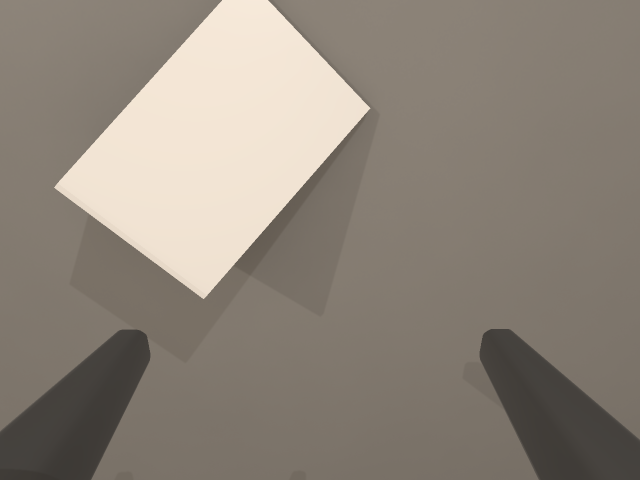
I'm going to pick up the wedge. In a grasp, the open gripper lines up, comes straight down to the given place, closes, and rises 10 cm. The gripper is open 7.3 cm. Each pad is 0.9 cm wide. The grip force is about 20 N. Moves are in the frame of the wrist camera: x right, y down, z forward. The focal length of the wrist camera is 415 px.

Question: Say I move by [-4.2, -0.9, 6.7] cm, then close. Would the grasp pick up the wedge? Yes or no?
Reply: No

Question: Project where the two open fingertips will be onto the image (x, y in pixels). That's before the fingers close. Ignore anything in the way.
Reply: [112, 278] and [303, 277]

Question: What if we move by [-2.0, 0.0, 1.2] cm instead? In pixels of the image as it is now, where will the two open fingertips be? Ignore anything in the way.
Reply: [87, 333] and [381, 332]

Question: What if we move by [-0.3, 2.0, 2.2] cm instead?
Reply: [172, 397] and [440, 396]

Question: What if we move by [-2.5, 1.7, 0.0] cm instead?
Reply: [33, 422] and [367, 420]

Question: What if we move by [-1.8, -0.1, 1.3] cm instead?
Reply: [96, 328] and [387, 328]
